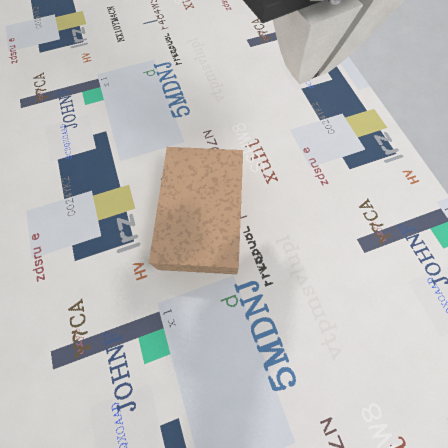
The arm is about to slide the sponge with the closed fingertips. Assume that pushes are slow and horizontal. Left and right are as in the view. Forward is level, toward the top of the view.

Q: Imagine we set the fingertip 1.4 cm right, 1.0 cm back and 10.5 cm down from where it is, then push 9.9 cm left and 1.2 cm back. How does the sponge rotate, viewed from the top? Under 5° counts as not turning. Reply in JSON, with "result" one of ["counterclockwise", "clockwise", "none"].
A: {"result": "counterclockwise"}
